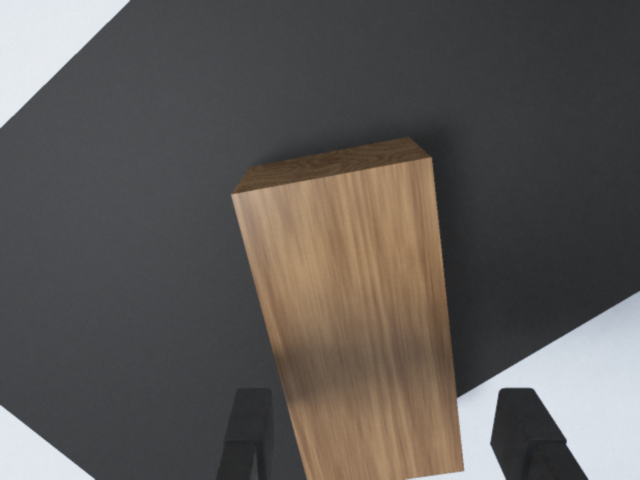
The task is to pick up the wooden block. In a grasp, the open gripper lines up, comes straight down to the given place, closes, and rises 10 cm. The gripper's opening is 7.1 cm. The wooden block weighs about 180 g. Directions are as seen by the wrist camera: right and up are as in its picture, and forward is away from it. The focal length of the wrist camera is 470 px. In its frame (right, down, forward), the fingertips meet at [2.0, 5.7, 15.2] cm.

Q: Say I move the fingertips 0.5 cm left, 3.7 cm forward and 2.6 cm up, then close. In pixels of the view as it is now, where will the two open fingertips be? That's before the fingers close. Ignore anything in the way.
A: [270, 318] and [446, 318]

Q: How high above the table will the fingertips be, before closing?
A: 1.1 cm

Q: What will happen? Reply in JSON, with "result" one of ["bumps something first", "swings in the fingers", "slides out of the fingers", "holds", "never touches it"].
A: {"result": "holds"}
